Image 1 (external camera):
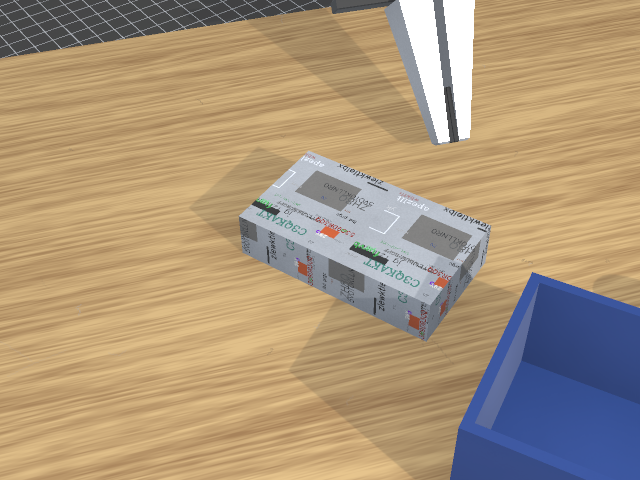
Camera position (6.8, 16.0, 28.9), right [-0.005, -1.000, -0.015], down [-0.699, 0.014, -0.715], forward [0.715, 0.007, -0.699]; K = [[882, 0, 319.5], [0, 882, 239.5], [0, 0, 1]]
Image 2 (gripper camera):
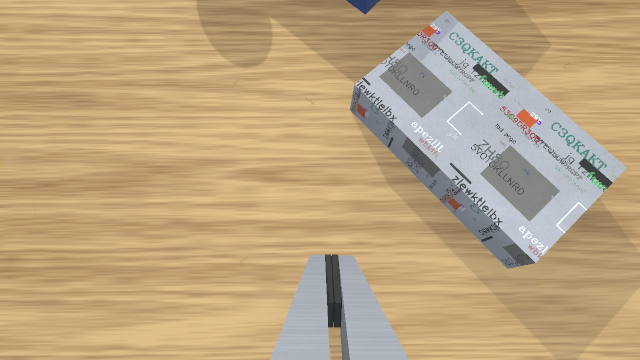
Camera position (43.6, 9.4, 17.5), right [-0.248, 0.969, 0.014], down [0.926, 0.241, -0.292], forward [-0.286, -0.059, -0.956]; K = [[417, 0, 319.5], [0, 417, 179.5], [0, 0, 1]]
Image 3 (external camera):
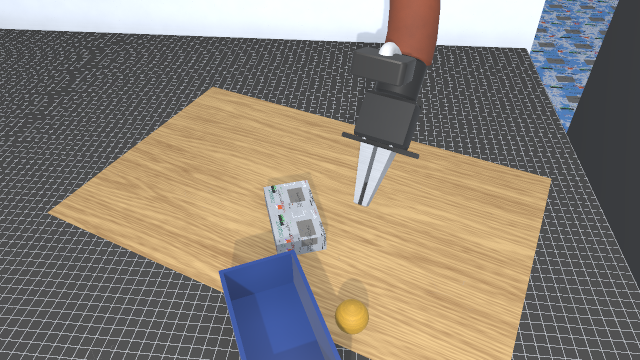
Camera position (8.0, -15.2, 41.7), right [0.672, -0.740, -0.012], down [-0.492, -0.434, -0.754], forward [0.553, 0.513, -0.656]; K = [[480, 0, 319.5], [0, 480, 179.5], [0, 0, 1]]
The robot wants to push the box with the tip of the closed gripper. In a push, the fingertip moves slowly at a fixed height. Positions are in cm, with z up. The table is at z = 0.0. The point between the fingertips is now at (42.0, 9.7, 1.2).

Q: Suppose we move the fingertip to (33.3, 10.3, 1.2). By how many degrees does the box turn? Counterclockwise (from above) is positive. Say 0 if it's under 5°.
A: -26
